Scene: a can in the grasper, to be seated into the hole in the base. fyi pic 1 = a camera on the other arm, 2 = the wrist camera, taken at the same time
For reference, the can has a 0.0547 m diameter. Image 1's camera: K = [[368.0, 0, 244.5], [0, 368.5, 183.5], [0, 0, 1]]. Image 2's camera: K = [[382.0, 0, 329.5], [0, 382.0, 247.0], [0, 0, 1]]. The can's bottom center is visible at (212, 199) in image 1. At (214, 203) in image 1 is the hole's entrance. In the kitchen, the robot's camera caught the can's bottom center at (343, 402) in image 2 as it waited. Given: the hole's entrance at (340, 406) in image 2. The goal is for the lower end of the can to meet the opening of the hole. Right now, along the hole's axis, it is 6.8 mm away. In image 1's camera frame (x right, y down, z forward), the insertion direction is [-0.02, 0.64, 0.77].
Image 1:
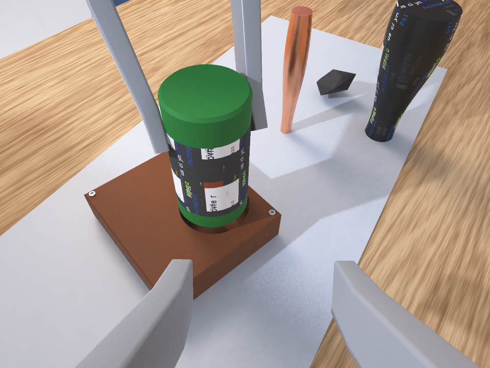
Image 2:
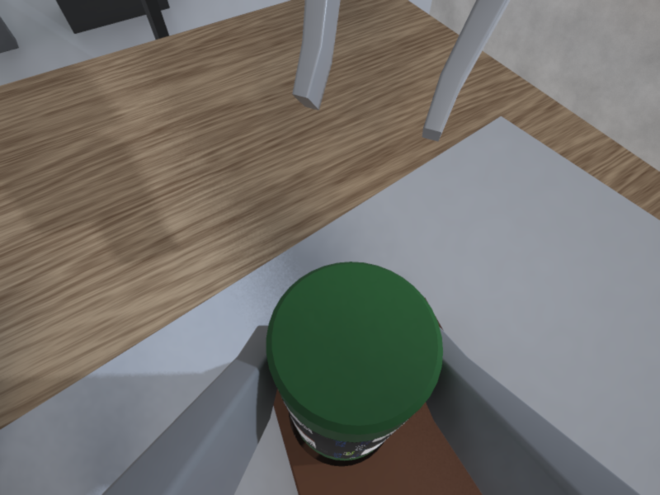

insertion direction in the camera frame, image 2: [-0.01, 0.53, 0.84]
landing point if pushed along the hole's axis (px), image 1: (213, 204)
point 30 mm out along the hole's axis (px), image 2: (342, 395)
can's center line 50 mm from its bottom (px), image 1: (209, 156)
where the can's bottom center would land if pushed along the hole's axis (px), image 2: (342, 405)
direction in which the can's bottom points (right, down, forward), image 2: [0.00, 0.54, 0.84]
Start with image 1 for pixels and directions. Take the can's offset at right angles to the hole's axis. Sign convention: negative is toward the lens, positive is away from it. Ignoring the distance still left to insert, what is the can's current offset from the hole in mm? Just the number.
-1.0
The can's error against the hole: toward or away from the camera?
Toward
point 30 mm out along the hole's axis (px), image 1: (212, 179)
